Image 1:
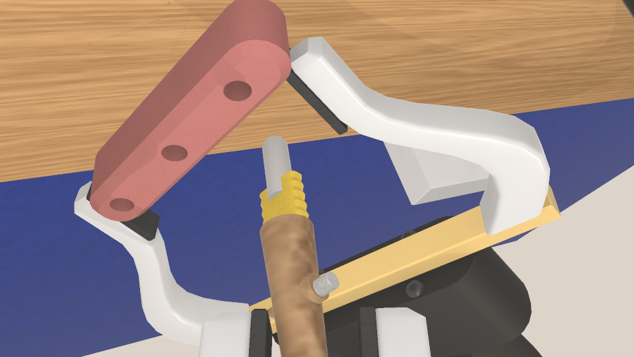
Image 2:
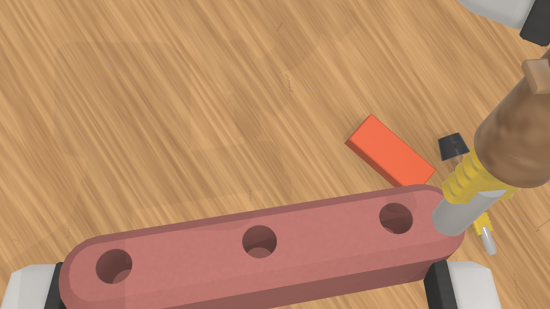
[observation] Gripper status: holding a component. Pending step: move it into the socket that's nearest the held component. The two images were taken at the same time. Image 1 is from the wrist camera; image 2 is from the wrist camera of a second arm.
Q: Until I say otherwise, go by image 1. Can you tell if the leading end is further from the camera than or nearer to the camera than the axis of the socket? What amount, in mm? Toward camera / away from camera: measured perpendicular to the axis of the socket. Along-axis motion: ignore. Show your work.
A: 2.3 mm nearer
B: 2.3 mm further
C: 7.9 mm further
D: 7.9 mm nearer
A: Image 1: leading end at (274, 142), socket at (237, 91)
Image 2: leading end at (445, 223), socket at (396, 217)
Let g be the gap along the axis, d the offset away from image 1's camera, and s the offset to the right in image 1
s ≈ 6.5 mm
In image 1 it looks 9.9 mm out along the axis: 0.69 g + 0.72 d - 0.03 s = 9.9
In image 2 it looks 3.0 mm out along the axis: 0.45 g - 0.89 d - 0.07 s = 3.0
Solving: g = 12.2 mm, d = 2.3 mm
So: B

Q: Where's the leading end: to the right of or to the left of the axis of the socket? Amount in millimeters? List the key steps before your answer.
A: Leading end at (274, 142), socket at (237, 91)
Gap along the axis ≈ 12.2 mm
Pushed straight in, it lands at (270, 97)
Its miss has a component of 32.0 px to the right
Scale that way ≈ 4.93 px/mm
Offset = 32.0 / 4.93 = 6.5 mm
So: right, 6.5 mm

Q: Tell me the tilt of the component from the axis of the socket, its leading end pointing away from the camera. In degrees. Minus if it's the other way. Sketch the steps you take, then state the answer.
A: If it were straight, the component would be seen about 49° from end-on
It's seen about 46° from end-on
Its rear end leans 49 - 46 = 3° nearer to the camera, so its leading end points further from the camera
So: +3

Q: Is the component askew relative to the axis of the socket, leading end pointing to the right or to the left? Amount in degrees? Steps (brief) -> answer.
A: Leading end at (274, 142)
30 mm back along its center line: (293, 274)
If it were straight, that would be at (286, 279)
The difference has a component of 6.4 px to the right
At about 6.13 px/mm, that's 6.4 / 6.13 = 1.0 mm
Its rear end leans asin(1.0 / 30) = 2° that way, so its leading end points to the left
So: left, 2°
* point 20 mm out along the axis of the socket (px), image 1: (241, 168)
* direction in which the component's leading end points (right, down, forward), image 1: [-0.15, -0.76, 0.64]
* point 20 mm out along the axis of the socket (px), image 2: (430, 162)
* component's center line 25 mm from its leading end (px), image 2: (533, 131)
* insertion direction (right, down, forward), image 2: [-0.03, 0.49, 0.87]
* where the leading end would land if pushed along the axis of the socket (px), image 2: (422, 251)

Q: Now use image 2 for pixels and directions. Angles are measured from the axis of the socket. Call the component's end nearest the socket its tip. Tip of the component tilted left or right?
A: Left
